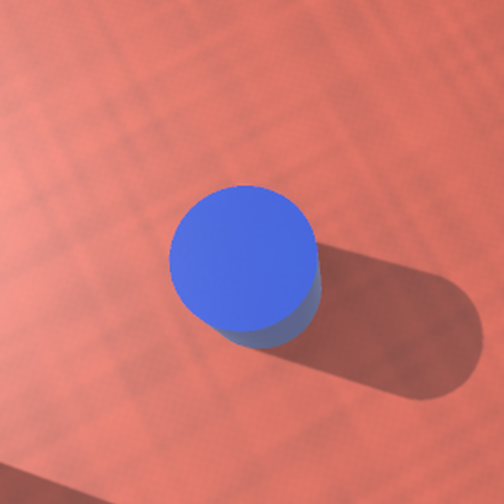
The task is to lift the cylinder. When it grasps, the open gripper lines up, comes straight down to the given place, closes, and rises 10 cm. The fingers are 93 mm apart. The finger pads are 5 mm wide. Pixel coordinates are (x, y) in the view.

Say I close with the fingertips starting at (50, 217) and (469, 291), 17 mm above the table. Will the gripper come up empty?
No
